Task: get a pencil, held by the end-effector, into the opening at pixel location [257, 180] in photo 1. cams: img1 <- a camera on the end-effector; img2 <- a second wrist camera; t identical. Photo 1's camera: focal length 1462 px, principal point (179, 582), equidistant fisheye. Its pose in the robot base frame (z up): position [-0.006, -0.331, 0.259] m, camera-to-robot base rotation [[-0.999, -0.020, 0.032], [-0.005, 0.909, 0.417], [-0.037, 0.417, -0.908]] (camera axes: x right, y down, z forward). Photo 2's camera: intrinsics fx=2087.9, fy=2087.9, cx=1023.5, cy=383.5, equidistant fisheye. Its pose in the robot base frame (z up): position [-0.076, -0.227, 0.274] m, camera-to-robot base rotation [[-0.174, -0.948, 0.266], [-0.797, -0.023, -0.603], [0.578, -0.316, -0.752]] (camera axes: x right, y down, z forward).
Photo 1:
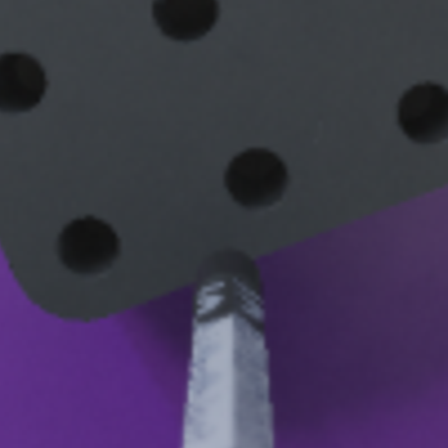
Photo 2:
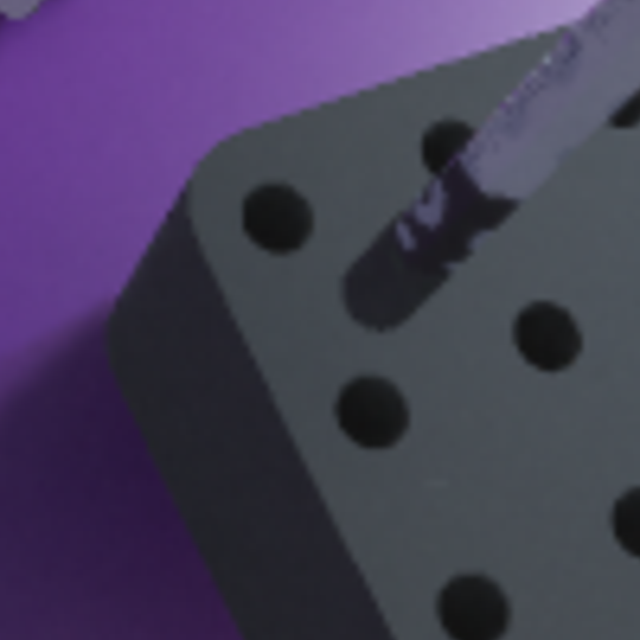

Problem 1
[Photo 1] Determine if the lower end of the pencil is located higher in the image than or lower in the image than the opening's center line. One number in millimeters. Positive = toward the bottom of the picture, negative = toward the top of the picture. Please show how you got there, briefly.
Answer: Leading end at (228, 278), opening at (257, 180)
Gap along the axis ≈ 24.4 mm
Pushed straight in, it lands at (229, 238)
Its miss has a component of 58.3 px toward the bottom of the picture
Scale that way ≈ 7.5 px/mm
Offset = 58.3 / 7.5 = 7.8 mm
So: 7.8
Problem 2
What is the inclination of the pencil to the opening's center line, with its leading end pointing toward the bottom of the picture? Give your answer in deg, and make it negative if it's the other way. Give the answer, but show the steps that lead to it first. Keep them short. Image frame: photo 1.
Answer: Leading end at (228, 278)
50 mm back along its center line: (226, 407)
If it were straight, that would be at (224, 412)
The difference has a component of 4.9 px toward the top of the picture
At about 11.54 px/mm, that's 4.9 / 11.54 = 0.4 mm
Its back end leans asin(0.4 / 50) = 0° that way
So: 0
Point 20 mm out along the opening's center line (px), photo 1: (259, 206)
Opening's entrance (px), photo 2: (372, 412)
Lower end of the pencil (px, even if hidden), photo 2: (373, 298)
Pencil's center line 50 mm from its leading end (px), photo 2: (591, 71)
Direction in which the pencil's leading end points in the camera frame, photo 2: [-0.59, 0.31, 0.75]
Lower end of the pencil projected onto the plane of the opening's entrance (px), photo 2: (301, 379)
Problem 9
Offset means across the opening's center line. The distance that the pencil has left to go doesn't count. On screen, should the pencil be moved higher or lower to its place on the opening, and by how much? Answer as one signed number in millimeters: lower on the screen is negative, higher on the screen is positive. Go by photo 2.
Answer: -1.8 mm
